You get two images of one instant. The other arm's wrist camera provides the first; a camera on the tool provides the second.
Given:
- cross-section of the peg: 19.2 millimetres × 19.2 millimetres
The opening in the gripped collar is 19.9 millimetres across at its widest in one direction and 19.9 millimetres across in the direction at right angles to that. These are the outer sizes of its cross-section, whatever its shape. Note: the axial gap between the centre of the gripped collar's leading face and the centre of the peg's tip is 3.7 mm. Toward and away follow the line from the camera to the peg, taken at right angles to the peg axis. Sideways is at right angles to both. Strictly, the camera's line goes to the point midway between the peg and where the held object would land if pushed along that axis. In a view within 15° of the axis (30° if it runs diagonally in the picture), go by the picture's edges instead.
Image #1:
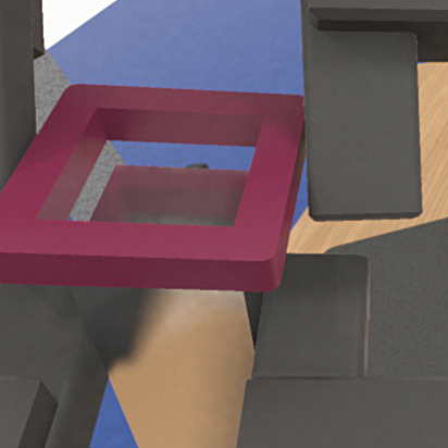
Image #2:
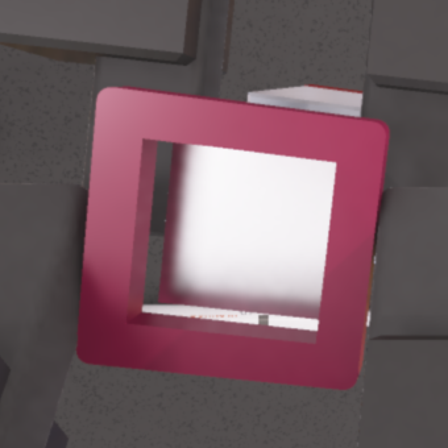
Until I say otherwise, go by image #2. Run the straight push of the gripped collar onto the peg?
Yes. It's lined up and straight, so slide it straight on.
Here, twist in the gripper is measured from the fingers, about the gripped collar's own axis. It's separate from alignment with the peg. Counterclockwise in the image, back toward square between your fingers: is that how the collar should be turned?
Yes
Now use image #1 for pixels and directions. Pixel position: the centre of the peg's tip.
(174, 218)
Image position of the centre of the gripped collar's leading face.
(168, 195)
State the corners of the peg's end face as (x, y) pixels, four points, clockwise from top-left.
(115, 164), (267, 171), (240, 279), (64, 273)
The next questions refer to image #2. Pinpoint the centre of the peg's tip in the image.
(251, 231)
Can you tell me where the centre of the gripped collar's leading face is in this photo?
(242, 235)
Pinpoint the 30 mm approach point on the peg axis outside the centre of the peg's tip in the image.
(167, 293)
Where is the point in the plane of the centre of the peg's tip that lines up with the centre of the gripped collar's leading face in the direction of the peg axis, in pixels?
(250, 229)
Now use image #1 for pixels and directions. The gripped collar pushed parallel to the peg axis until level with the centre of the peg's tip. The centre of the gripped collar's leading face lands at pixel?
(175, 219)
